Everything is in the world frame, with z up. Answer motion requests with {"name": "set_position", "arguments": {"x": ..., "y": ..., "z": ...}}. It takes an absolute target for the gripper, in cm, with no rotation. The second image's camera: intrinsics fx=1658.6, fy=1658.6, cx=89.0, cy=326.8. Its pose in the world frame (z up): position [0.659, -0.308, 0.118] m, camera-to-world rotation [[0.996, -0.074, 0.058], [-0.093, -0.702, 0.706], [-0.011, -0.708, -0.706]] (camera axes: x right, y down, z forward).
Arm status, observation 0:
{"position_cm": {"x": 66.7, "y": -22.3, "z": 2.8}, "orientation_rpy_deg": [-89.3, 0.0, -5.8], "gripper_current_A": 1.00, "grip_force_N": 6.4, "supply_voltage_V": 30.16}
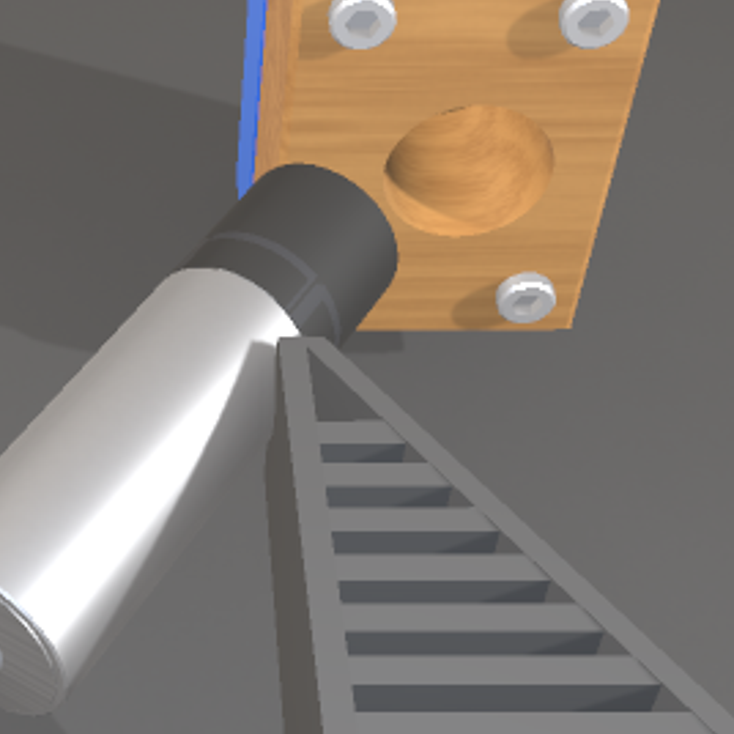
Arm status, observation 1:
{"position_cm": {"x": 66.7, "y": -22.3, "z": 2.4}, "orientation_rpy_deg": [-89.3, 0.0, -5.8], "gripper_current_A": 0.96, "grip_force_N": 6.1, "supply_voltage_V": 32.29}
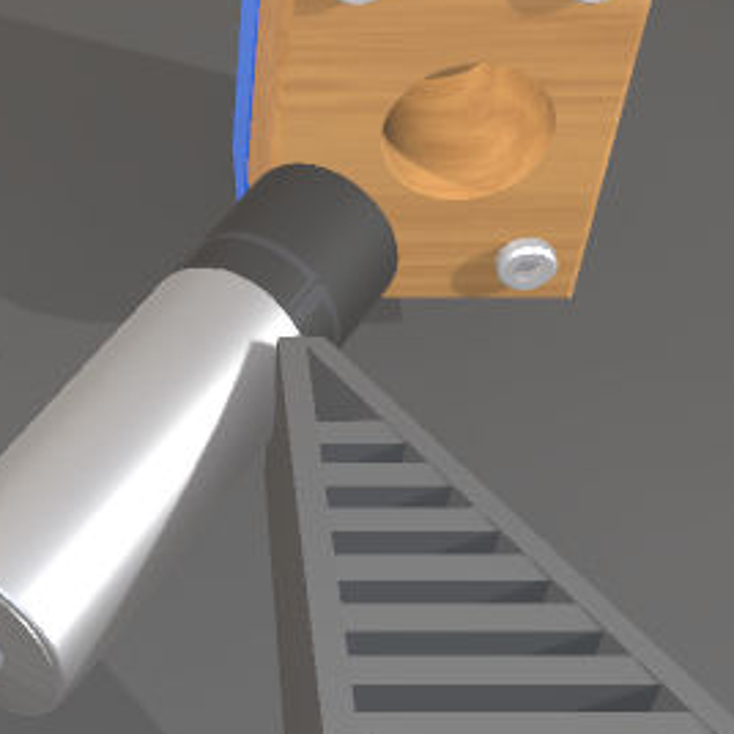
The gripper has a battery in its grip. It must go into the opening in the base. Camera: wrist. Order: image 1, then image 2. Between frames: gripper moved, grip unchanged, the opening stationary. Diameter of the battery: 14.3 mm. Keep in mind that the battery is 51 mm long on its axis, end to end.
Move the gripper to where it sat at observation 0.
{"name": "set_position", "arguments": {"x": 66.7, "y": -22.3, "z": 2.8}}
